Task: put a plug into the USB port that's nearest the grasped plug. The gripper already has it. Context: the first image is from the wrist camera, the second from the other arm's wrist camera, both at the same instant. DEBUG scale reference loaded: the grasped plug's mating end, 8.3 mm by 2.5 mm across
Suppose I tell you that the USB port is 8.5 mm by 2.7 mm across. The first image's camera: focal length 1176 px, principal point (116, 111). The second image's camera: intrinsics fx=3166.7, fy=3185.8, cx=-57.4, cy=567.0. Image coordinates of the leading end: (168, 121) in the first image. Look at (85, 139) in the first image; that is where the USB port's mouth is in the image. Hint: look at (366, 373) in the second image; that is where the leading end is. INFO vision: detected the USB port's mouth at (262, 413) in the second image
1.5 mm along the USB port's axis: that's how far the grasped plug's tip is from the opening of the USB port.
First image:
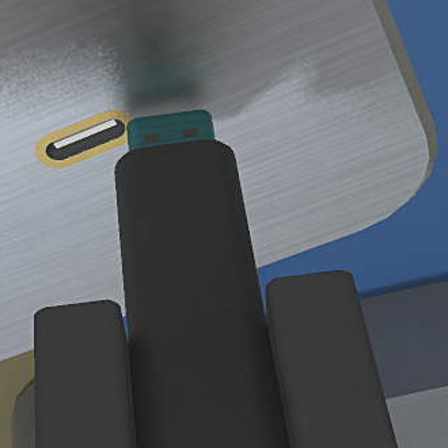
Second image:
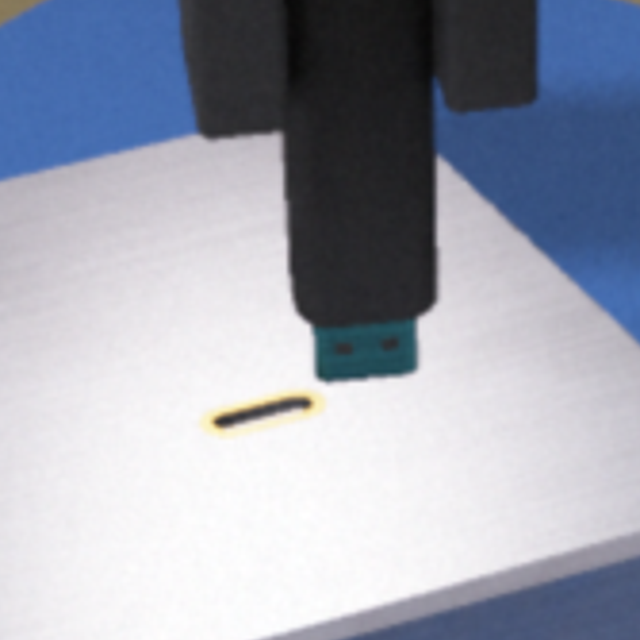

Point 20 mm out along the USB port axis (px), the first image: (99, 296)
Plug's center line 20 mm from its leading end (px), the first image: (190, 284)
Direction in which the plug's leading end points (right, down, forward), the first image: [-0.06, -0.68, 0.73]
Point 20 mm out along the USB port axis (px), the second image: (255, 184)
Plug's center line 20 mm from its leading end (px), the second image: (358, 148)
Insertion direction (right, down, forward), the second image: [0.09, 0.82, 0.57]
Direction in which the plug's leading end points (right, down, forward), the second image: [0.11, 0.80, 0.59]
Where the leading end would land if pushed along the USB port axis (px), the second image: (366, 389)
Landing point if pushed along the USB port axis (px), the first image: (167, 111)
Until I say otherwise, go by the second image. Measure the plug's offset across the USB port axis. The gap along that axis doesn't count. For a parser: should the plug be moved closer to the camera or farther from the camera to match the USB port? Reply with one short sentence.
It should be moved closer to the camera.
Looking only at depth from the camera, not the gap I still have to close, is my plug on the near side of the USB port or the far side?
It's on the far side.
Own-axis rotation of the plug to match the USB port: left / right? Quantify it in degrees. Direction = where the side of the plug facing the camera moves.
17.7 degrees right
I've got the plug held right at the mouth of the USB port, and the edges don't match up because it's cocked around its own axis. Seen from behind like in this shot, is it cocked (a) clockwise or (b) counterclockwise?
a
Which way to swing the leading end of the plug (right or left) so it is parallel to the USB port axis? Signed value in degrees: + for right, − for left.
-1.2
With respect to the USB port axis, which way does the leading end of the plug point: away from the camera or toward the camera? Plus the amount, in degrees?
1.7 degrees away
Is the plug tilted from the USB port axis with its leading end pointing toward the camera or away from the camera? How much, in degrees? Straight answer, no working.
1.7 degrees away
